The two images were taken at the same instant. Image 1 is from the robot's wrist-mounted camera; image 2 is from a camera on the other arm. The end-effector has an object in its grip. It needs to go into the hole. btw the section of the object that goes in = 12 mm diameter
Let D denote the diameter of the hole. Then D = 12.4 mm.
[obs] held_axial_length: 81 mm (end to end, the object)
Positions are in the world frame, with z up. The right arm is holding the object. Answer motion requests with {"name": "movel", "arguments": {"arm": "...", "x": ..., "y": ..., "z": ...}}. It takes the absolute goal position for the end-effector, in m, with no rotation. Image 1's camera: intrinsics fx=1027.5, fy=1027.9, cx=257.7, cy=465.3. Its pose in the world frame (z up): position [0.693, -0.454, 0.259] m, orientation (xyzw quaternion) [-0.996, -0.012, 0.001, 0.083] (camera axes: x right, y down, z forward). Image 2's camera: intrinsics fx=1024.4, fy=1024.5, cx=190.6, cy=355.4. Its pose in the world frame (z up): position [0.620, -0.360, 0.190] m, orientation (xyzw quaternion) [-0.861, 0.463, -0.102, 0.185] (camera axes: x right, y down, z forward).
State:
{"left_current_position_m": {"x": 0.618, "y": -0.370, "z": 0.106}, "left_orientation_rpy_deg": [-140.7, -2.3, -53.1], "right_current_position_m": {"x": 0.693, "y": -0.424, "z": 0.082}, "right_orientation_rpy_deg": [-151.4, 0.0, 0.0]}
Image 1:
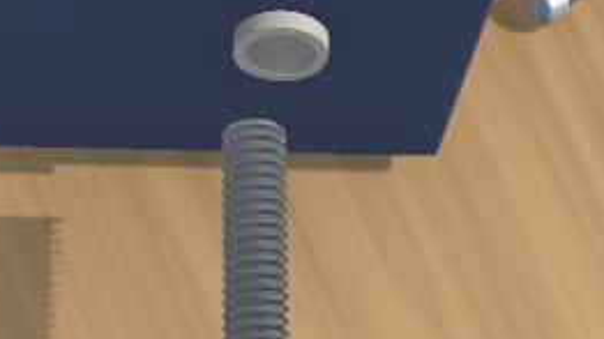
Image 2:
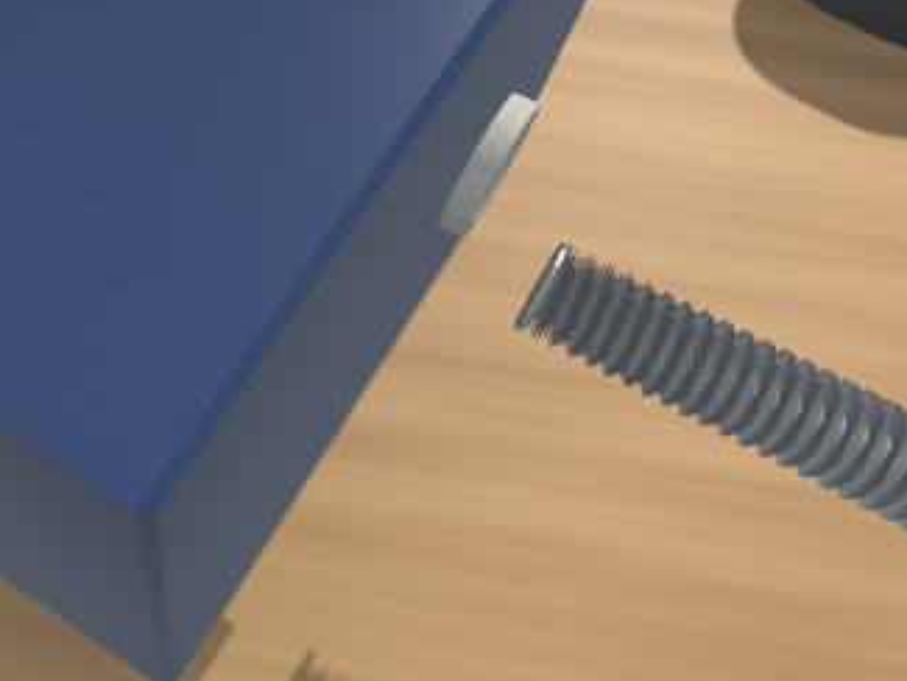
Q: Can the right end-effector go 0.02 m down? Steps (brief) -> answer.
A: Now at {"x": 0.693, "y": -0.424, "z": 0.082}
Move by {"x": 0.000, "y": 0.000, "z": -0.020}
x: 0.693 + 0.000 = 0.693
y: -0.424 + 0.000 = -0.424
z: 0.082 - 0.020 = 0.062
Answer: {"name": "movel", "arguments": {"arm": "right", "x": 0.693, "y": -0.424, "z": 0.062}}
